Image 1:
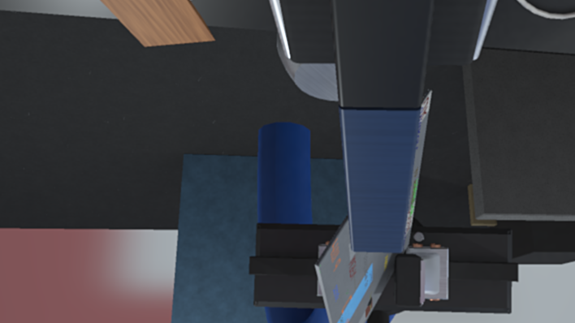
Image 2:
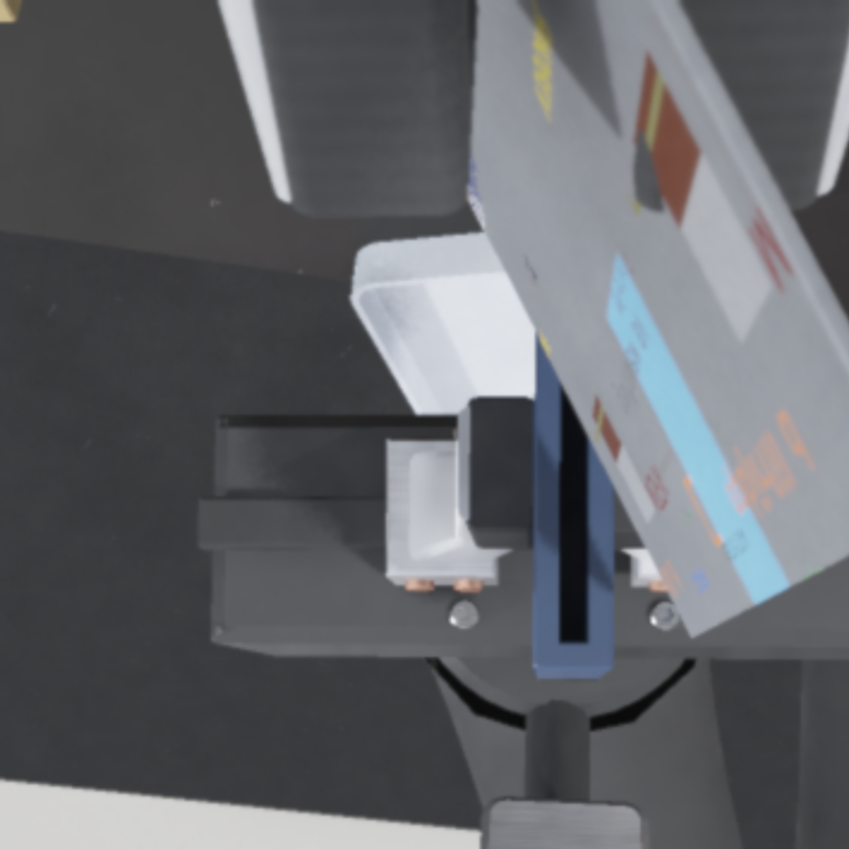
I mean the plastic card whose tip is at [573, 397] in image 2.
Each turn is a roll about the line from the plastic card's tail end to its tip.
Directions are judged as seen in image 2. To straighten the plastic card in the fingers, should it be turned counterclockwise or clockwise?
Clockwise
